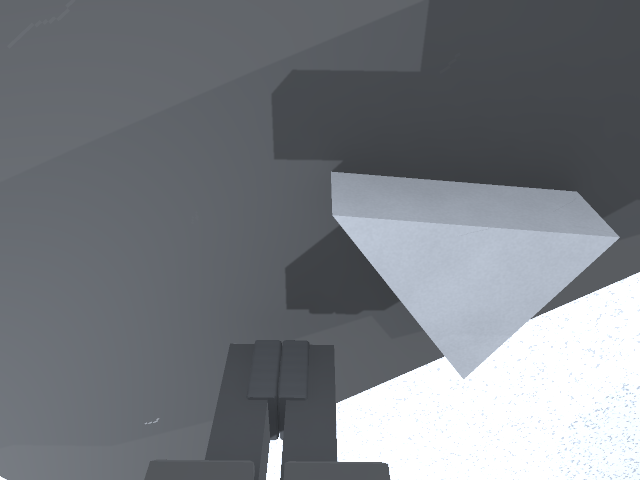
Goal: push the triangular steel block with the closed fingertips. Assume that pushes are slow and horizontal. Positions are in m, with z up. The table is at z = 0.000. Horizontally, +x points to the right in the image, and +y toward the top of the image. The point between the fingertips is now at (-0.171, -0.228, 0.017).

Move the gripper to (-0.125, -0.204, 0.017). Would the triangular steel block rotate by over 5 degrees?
Yes.
